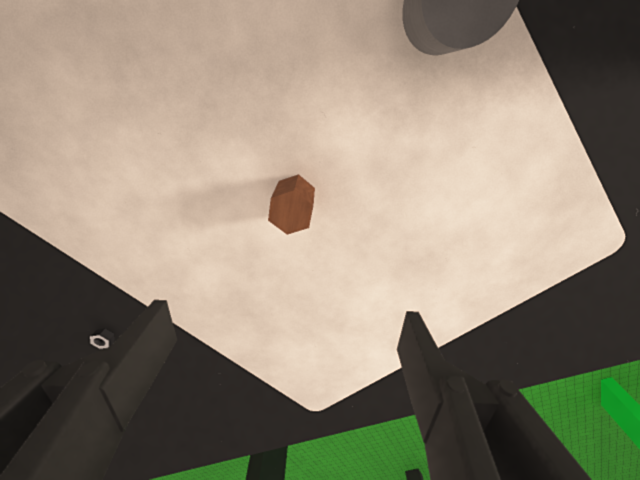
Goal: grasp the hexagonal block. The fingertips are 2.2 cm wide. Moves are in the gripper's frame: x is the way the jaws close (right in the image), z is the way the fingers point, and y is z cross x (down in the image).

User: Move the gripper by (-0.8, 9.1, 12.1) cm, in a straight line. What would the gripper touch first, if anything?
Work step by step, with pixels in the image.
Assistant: Path of the gripper's tip: (287, 326) to (293, 301)
Height above the table: 14.9 cm to 2.7 cm
Nothing is in the way.
Answer: Nothing
